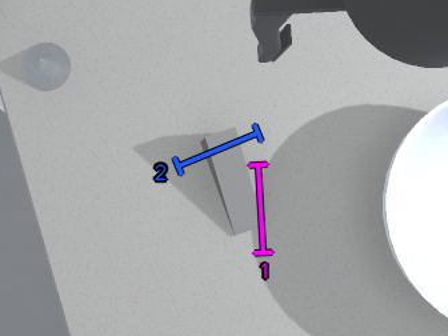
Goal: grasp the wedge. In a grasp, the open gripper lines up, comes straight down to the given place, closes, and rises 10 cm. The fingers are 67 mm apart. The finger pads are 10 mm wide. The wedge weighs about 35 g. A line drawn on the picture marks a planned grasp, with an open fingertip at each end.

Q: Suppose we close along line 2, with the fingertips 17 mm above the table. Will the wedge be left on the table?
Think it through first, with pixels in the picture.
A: Open fingertips: (178, 166) and (258, 132)
Way in: clear.
The fingers overlap it by 20 mm from their tips.
Width at the pads: 23 mm
Once gripped, the pads press on it head-on.
Weight: about 35 g
Center of mass: (228, 169), 17 mm horizontally from the middle of where it's gripped
The pads can hold that.
Answer: No
